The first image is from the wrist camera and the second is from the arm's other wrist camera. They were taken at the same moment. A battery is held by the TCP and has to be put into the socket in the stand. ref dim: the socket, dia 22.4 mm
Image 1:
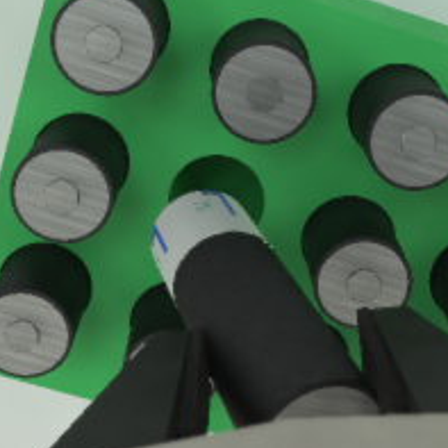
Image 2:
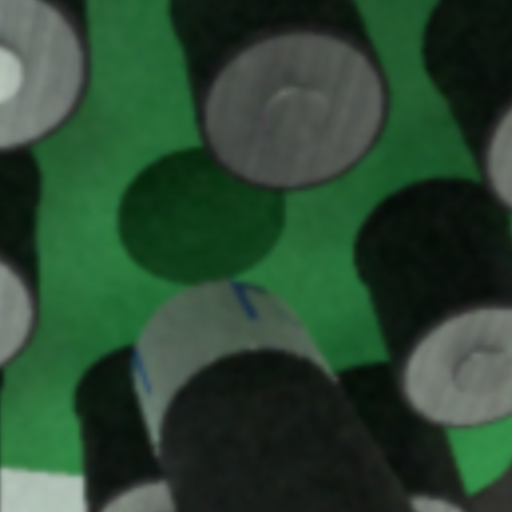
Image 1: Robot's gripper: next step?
Swing the battery's rear end 16° left and 5° closer to the camera, pivoting on its tip. Shift the battery 0.0030 m right. Then guide it straight in.
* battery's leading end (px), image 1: (200, 236)
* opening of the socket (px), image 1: (216, 201)
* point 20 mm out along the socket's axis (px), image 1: (215, 231)
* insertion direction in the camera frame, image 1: [-0.02, -0.30, 0.95]
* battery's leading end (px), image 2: (220, 361)
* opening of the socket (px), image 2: (201, 217)
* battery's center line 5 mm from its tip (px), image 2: (228, 379)
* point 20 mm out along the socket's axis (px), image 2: (219, 314)
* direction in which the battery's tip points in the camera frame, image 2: [-0.17, -0.18, 0.97]
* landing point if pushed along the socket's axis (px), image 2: (198, 236)
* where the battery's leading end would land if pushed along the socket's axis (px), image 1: (203, 198)
